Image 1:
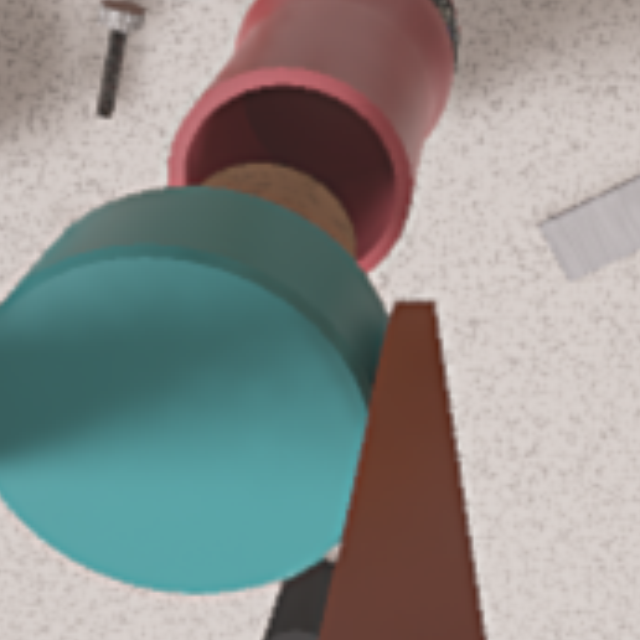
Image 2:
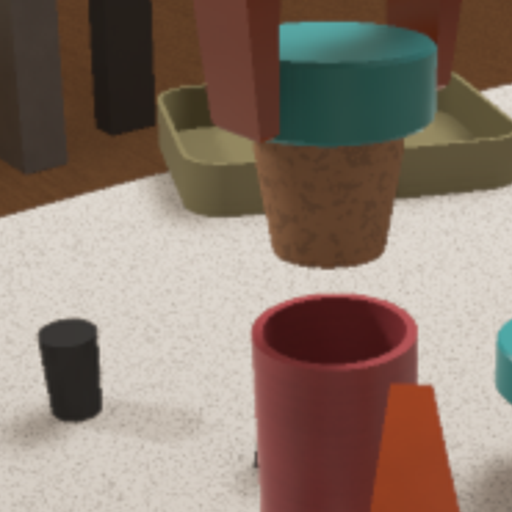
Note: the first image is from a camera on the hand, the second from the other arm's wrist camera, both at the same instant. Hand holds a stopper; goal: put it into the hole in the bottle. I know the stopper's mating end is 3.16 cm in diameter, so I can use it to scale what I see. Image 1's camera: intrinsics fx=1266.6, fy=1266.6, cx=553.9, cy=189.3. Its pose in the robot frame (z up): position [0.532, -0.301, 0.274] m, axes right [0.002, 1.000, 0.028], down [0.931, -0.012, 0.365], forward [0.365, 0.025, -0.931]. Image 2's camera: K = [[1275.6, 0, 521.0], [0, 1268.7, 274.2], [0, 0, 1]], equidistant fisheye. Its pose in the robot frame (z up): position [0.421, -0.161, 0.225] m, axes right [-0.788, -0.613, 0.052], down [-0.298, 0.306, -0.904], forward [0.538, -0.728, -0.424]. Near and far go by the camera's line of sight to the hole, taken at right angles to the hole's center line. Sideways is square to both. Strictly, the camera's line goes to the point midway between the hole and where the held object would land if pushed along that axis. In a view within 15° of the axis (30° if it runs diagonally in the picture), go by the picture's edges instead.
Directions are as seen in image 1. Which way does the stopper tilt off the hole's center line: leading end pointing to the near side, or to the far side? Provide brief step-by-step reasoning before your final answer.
Leading end at (267, 245)
30 mm back along its center line: (210, 358)
If it were straight, that would be at (220, 350)
The difference has a component of 11.8 px to the far side
At about 7.5 px/mm, that's 11.8 / 7.5 = 1.6 mm
Its back end leans asin(1.6 / 30) = 3° that way, so its leading end points to the near side
Final answer: near side
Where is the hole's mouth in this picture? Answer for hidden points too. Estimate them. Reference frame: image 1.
(290, 185)
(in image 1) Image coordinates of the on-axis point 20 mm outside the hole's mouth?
(266, 238)
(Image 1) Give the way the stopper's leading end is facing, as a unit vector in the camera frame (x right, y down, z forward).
[0.01, -0.40, 0.92]
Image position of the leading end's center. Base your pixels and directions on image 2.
(329, 248)
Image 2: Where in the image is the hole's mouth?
(334, 329)
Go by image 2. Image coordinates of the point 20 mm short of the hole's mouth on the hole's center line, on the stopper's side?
(333, 247)
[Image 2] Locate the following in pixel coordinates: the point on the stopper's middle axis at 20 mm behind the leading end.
(328, 159)
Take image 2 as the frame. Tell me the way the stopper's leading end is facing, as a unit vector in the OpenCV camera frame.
[-0.05, 0.93, 0.37]
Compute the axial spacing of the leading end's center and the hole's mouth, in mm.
19.3
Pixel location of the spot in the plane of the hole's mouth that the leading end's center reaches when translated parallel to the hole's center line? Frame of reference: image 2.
(330, 327)
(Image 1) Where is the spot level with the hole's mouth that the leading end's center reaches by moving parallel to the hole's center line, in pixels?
(290, 194)
